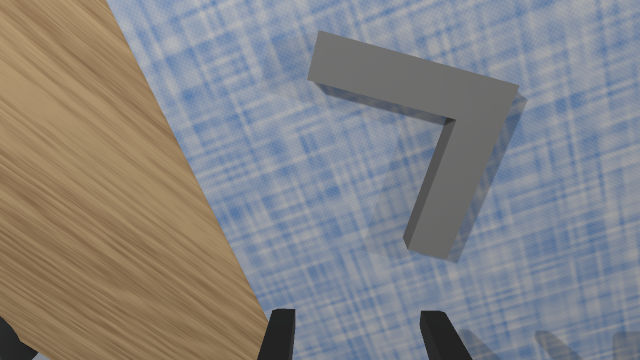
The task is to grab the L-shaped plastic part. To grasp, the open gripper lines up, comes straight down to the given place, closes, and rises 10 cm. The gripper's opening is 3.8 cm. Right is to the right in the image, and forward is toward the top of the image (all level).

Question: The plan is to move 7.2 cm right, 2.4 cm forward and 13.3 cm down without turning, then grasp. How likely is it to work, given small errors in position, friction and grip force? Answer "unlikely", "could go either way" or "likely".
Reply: likely

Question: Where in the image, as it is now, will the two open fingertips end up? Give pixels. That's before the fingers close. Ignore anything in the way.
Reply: [430, 139] and [493, 140]

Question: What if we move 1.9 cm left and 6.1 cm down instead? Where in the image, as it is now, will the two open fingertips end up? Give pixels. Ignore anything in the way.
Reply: [264, 227] and [348, 227]

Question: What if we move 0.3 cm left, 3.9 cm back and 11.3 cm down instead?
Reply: [305, 246] and [367, 247]

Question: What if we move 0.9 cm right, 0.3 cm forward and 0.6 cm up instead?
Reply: [326, 320] and [458, 322]

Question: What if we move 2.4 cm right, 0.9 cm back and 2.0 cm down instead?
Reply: [366, 302] and [472, 303]
